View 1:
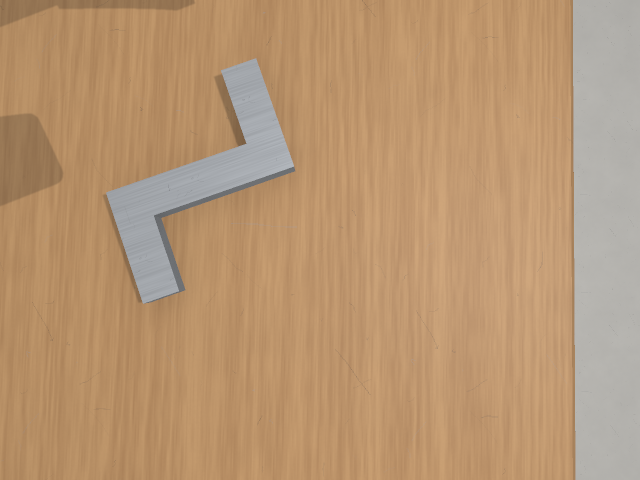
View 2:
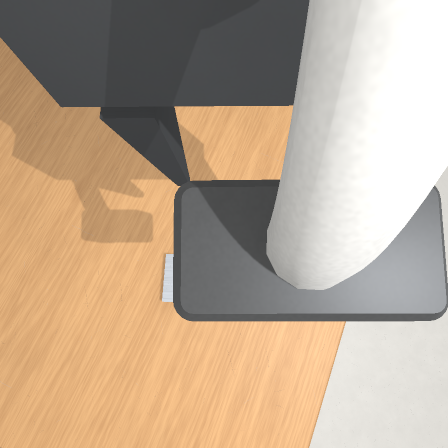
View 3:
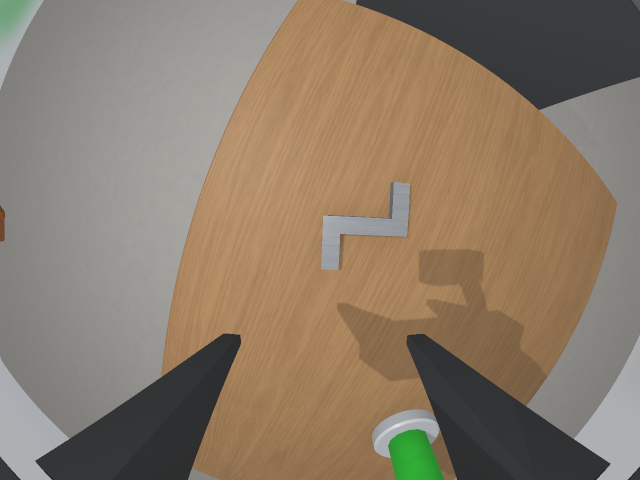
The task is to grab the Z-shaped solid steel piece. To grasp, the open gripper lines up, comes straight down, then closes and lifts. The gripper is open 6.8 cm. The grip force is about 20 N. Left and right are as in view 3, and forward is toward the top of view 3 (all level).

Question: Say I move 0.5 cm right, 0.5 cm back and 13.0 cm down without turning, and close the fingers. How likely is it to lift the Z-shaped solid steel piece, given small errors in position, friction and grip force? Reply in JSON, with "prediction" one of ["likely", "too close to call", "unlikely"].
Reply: {"prediction": "too close to call"}

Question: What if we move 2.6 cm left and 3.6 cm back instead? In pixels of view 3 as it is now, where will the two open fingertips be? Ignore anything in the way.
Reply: (201, 392) and (340, 404)
